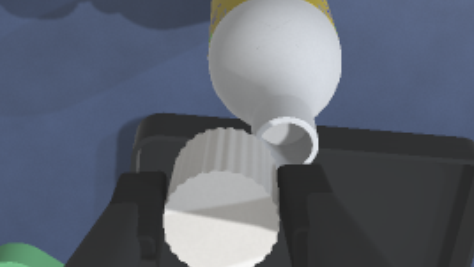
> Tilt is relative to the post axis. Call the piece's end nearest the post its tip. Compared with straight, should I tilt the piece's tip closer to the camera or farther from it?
Closer to the camera.

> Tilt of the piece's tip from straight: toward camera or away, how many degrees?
Away, 8°

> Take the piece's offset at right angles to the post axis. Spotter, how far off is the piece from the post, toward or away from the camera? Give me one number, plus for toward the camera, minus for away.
+4 mm

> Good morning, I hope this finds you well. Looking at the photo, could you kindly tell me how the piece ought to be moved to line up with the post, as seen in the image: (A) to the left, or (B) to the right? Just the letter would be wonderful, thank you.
B

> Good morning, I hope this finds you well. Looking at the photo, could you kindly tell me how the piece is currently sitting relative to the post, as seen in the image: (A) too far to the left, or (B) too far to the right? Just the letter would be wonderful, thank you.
A
